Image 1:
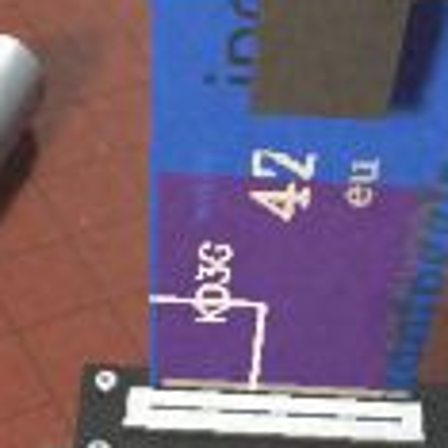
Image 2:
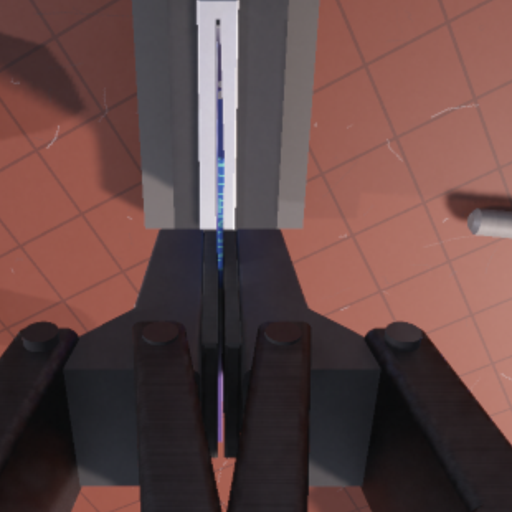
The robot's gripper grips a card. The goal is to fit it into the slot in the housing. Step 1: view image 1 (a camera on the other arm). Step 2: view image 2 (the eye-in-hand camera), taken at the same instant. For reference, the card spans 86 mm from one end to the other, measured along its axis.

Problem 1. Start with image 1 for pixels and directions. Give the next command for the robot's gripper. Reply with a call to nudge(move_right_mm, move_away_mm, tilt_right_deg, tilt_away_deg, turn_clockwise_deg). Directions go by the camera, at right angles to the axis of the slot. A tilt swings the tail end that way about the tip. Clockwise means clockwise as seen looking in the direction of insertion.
nudge(-0.1, 0.1, 0, 0, 0)
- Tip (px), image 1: (278, 391)
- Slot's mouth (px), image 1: (274, 413)
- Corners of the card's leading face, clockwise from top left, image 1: (155, 382), (401, 396), (402, 399), (155, 385)
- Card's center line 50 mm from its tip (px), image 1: (307, 194)
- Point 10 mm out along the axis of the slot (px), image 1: (279, 381)
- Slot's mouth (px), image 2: (217, 124)
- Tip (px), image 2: (218, 133)
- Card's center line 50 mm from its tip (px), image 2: (219, 218)
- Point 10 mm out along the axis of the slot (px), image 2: (217, 137)
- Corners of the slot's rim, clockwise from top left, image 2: (215, 23), (220, 23), (219, 212), (215, 212)
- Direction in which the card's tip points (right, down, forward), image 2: [0.00, -0.54, 0.84]
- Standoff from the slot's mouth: 7.2 mm
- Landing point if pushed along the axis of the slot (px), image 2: (218, 124)
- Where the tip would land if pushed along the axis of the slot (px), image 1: (275, 413)
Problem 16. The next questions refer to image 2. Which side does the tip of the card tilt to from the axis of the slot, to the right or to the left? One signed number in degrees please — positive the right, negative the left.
0
